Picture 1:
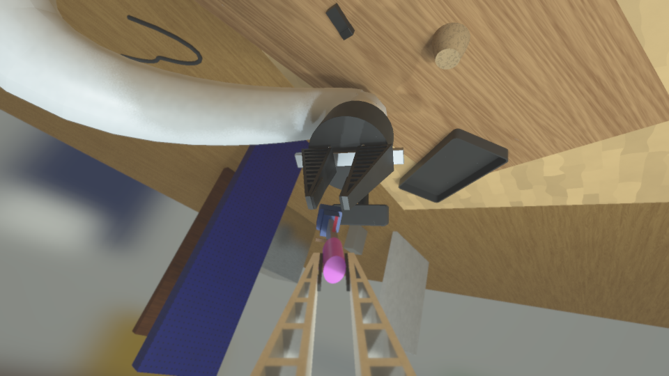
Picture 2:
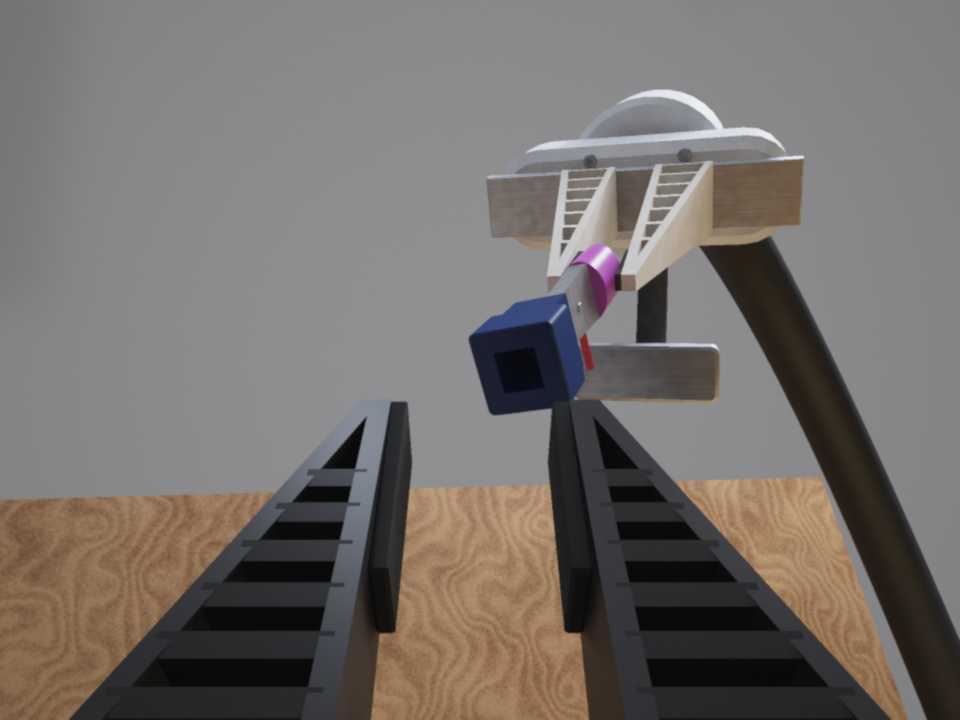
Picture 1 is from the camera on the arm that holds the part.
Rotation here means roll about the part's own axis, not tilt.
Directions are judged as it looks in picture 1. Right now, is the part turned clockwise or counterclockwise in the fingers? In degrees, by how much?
Clockwise, 11 degrees
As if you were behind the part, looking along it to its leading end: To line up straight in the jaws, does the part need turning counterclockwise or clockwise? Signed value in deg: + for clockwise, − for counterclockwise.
-11
